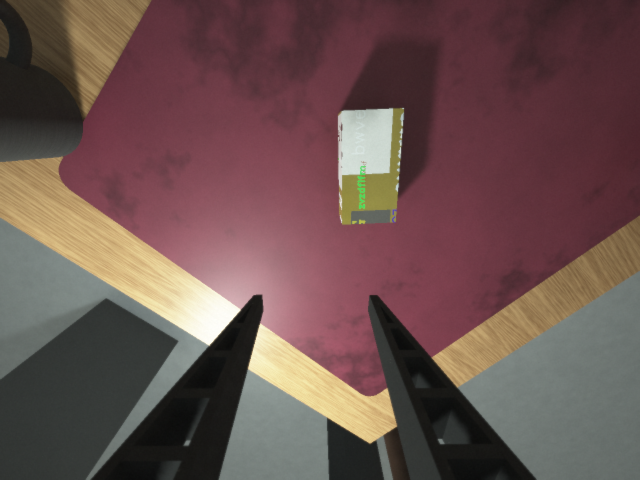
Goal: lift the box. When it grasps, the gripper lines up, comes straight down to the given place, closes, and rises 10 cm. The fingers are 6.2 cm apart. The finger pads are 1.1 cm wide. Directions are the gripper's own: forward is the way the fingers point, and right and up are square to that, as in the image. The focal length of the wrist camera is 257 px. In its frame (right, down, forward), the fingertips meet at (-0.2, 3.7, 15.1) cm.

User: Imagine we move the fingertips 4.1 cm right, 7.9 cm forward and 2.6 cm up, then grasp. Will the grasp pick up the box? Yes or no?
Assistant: Yes

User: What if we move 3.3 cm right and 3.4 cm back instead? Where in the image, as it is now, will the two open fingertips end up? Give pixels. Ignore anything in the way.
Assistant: (319, 347) and (451, 347)

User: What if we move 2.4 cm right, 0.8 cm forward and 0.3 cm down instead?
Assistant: (304, 299) and (404, 299)
